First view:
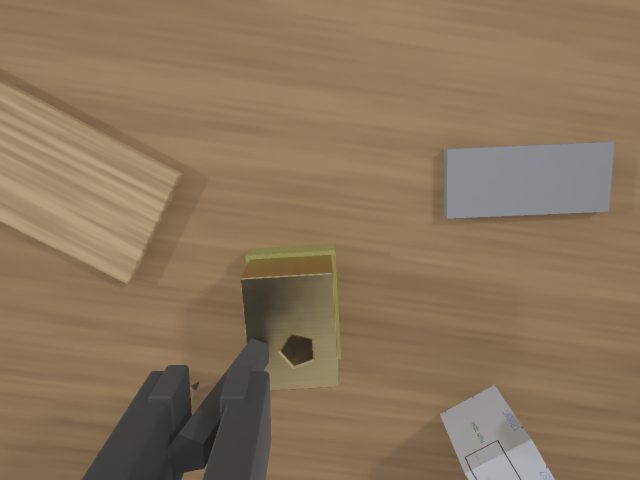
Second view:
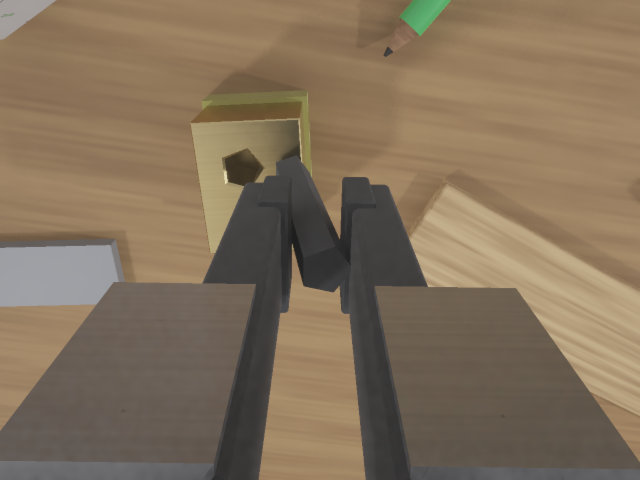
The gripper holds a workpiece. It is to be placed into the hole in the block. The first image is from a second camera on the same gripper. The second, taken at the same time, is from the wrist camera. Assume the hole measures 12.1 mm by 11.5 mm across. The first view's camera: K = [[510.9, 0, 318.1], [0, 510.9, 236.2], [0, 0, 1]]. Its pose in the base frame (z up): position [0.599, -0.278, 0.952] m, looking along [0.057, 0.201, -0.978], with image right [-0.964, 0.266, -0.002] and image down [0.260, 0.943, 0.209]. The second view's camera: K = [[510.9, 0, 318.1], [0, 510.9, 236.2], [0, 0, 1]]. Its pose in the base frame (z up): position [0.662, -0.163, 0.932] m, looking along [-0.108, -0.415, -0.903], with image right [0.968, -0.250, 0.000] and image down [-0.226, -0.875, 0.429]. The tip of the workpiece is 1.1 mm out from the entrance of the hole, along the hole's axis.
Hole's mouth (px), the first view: (298, 351)
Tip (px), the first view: (256, 352)
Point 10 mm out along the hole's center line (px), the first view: (297, 363)
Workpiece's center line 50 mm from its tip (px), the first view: (202, 431)
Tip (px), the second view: (290, 172)
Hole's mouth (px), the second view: (242, 170)
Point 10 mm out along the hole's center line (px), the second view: (237, 181)
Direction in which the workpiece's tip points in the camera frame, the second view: [-0.16, -0.44, 0.88]
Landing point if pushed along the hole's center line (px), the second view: (290, 171)
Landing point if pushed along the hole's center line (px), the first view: (256, 351)

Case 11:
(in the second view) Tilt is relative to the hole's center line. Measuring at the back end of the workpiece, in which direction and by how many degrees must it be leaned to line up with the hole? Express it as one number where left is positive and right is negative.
+9°

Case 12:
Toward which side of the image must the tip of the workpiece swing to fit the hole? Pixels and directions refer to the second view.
Right

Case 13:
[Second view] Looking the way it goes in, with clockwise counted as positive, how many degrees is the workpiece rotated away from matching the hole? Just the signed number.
+4

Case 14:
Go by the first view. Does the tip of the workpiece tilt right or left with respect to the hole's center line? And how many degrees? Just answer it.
Right, 10°

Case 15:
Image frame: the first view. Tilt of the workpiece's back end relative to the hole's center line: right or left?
Left
